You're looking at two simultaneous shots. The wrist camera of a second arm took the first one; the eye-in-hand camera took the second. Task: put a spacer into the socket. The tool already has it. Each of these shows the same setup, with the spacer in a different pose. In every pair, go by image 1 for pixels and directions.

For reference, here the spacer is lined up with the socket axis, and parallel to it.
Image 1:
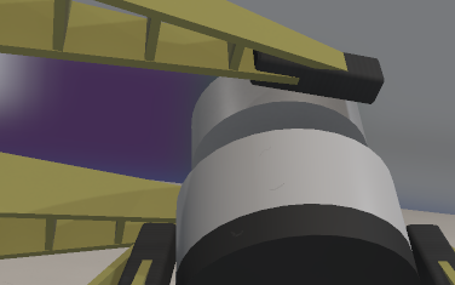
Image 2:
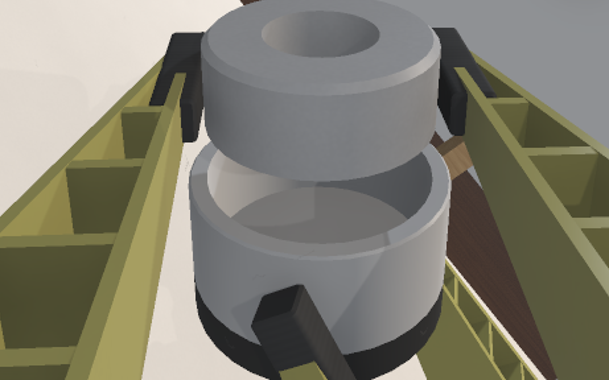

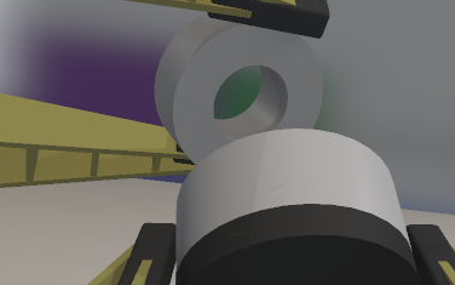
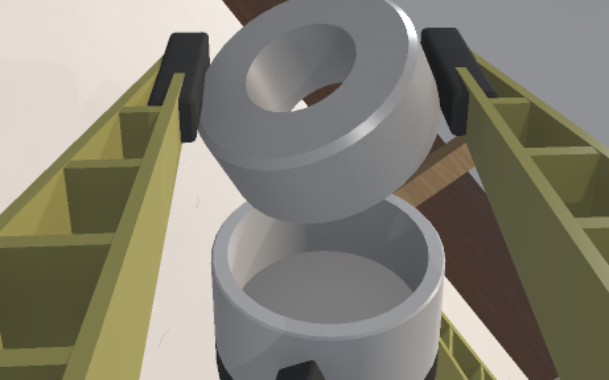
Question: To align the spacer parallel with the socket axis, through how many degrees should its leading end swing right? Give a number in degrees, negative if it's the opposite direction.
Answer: -22
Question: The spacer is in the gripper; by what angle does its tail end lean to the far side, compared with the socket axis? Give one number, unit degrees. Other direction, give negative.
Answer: +16
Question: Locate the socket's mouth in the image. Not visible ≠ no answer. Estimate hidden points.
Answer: [285, 206]
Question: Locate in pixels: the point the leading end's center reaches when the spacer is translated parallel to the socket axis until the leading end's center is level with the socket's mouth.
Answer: [261, 203]

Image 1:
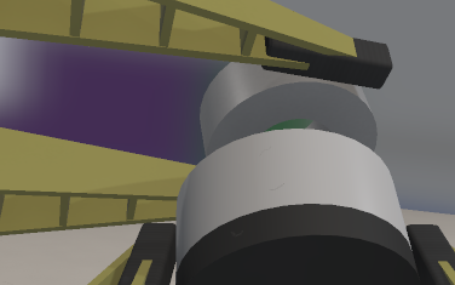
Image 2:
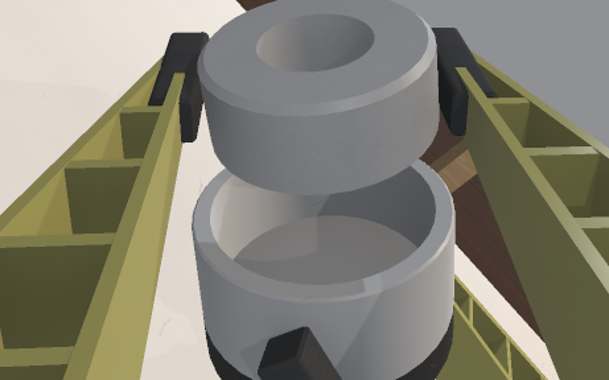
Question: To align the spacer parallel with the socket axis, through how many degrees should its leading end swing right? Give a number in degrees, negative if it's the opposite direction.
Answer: -5
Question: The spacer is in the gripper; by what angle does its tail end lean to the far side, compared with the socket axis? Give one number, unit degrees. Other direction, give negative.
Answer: +1
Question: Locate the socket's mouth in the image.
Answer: [285, 206]
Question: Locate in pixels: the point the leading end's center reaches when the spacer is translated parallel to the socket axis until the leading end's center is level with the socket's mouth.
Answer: [300, 204]

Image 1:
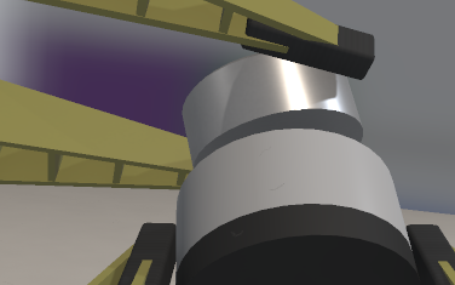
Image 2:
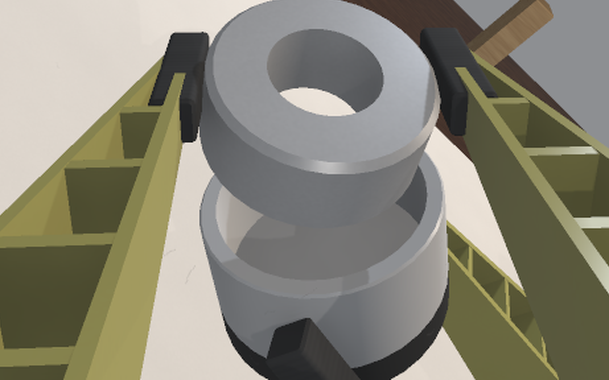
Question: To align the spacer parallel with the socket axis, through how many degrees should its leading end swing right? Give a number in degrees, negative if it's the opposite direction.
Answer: -6
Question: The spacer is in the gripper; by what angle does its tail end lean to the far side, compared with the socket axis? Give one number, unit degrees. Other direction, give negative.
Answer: -19
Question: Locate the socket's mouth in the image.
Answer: [285, 206]
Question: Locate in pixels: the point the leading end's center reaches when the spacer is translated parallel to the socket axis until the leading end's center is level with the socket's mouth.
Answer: [285, 206]

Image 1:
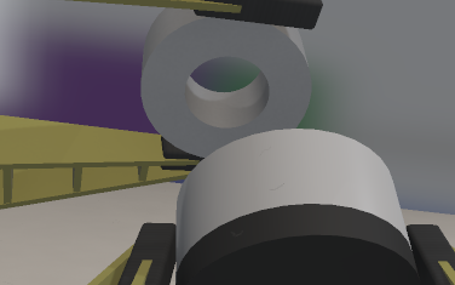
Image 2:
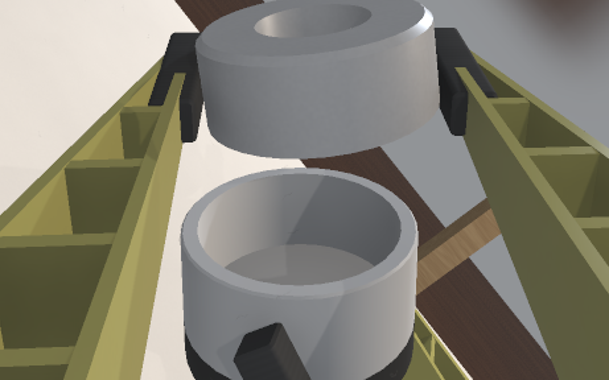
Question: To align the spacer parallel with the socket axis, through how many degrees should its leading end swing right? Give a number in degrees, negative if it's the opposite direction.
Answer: -1
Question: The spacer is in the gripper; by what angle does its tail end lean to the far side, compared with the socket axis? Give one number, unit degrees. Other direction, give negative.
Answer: +7
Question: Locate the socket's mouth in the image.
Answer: [285, 206]
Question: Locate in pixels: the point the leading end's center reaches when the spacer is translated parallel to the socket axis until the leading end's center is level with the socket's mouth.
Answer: [233, 188]
